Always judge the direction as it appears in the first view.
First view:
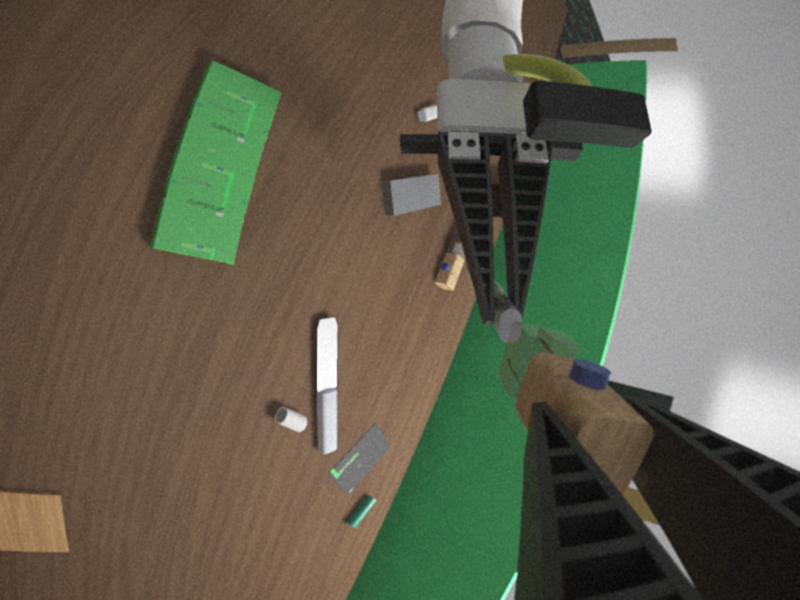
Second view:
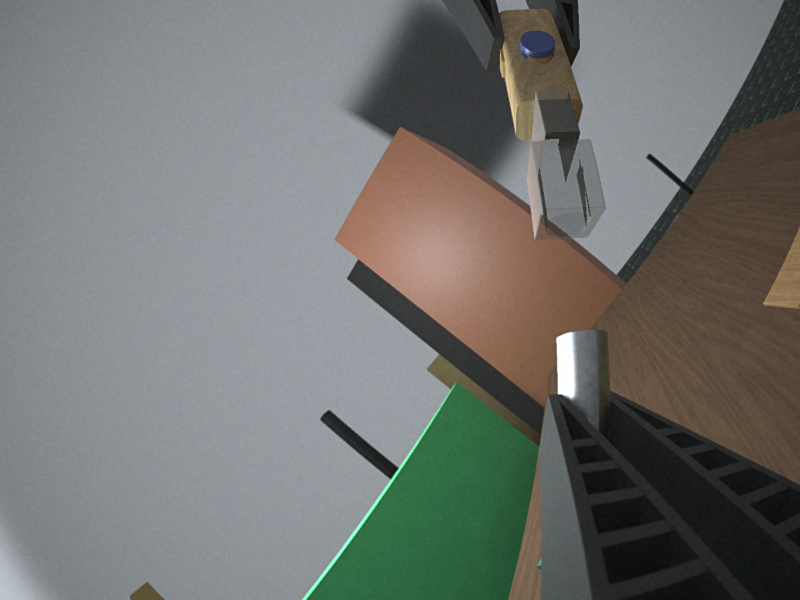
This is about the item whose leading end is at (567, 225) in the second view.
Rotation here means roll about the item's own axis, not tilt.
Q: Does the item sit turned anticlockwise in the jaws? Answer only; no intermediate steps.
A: No
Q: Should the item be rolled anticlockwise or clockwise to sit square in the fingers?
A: Anticlockwise
